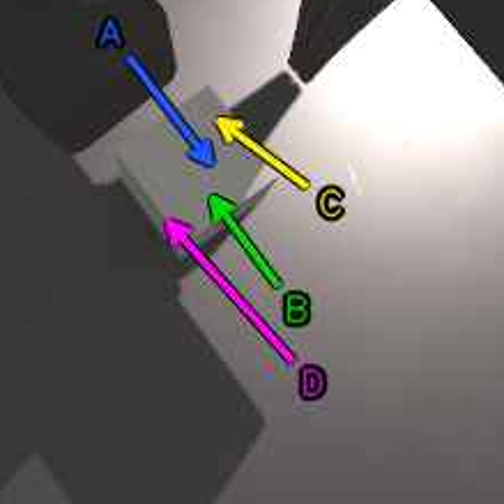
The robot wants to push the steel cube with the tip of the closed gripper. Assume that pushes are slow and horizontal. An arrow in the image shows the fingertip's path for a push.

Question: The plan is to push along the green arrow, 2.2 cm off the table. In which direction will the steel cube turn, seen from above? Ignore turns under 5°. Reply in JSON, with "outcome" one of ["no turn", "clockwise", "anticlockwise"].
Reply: {"outcome": "no turn"}
